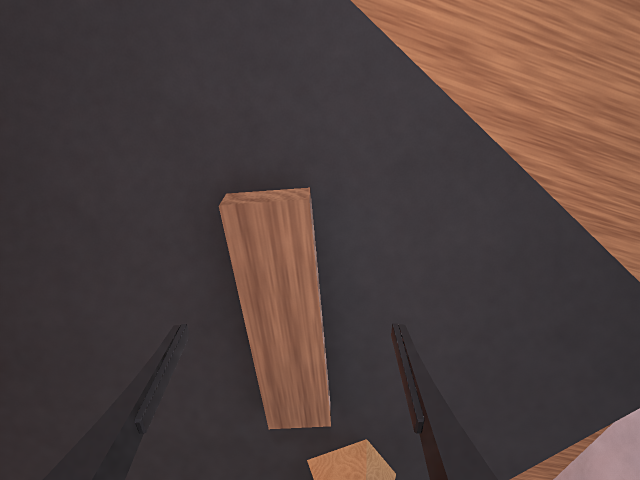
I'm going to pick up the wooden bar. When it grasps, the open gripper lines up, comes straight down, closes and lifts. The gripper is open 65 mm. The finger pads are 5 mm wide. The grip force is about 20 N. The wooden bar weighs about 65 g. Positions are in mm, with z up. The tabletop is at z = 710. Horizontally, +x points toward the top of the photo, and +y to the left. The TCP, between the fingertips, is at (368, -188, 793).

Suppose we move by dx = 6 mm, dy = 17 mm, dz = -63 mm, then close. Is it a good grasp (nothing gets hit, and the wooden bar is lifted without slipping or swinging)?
No.

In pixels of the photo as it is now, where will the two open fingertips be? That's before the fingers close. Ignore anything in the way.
(193, 226) and (333, 225)

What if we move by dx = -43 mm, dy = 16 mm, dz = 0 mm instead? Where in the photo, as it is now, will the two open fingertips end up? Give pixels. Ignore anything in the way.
(166, 416) and (338, 416)

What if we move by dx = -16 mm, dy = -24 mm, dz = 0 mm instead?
(268, 365) and (458, 365)

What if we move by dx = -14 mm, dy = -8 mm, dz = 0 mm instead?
(219, 361) and (411, 361)

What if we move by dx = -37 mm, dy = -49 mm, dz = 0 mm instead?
(337, 406) and (514, 405)

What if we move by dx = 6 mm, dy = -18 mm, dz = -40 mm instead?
(262, 249) and (420, 249)

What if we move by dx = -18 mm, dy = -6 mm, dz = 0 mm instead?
(215, 370) and (403, 369)

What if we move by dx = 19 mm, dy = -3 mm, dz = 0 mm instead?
(187, 279) and (407, 278)

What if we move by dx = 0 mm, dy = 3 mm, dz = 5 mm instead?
(174, 341) and (385, 340)
